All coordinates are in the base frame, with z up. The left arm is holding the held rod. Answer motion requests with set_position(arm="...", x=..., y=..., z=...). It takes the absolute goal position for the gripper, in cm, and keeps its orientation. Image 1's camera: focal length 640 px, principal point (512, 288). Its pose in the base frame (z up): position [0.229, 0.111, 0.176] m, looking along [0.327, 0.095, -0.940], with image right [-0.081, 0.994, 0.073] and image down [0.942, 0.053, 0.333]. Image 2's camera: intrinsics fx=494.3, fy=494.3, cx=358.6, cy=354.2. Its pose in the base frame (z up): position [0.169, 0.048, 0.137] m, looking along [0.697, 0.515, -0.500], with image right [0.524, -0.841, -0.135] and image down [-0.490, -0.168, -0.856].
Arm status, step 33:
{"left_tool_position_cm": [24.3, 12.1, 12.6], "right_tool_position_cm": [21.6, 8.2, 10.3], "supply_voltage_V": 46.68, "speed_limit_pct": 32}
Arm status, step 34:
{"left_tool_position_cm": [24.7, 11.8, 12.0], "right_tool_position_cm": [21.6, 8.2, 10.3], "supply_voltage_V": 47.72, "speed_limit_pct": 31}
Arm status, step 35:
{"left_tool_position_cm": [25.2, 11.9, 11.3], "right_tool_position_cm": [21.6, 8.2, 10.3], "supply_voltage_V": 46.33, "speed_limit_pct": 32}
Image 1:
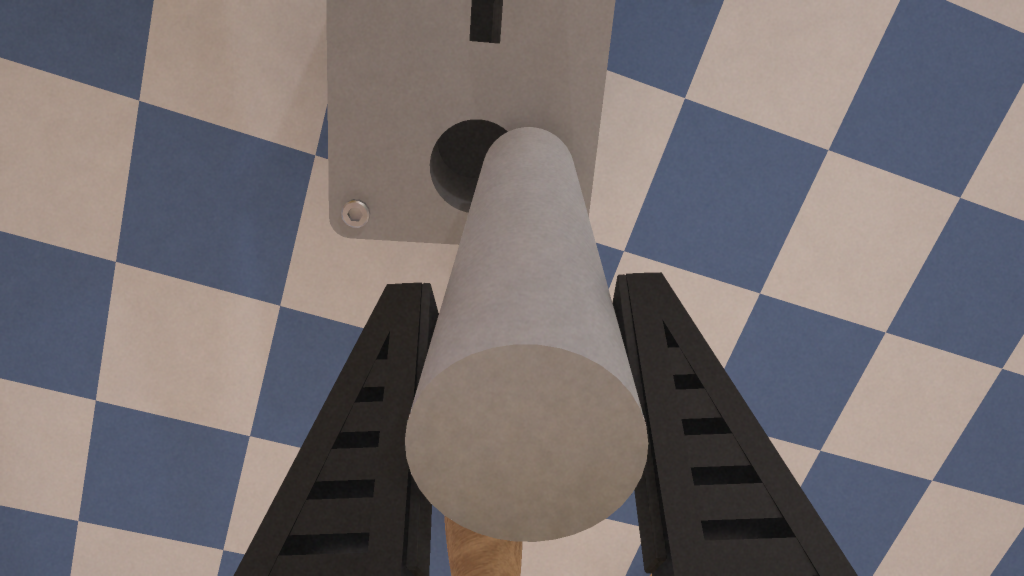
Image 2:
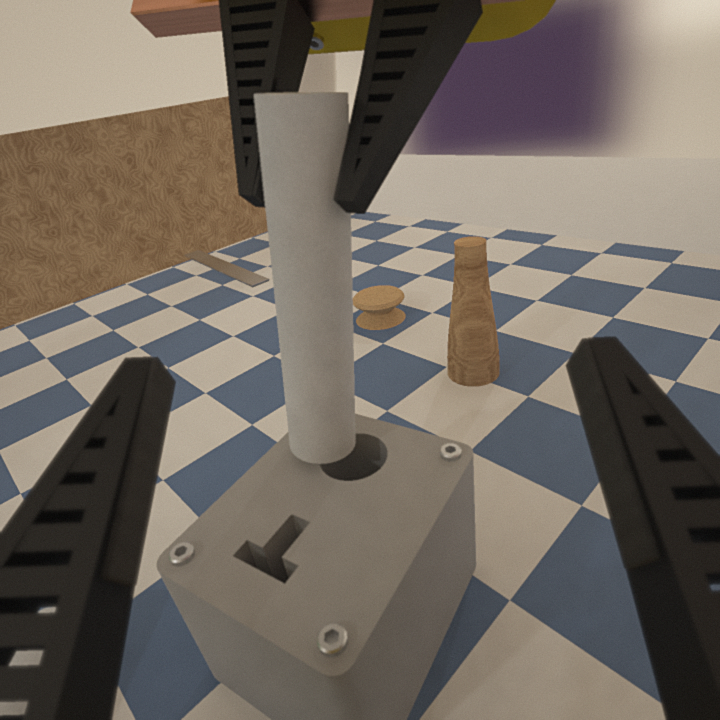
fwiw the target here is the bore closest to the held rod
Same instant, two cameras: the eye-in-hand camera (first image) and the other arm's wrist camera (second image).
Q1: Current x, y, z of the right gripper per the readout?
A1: [21.6, 8.2, 10.3]
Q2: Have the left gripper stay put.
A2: set_position(arm="left", x=25.2, y=11.9, z=11.3)
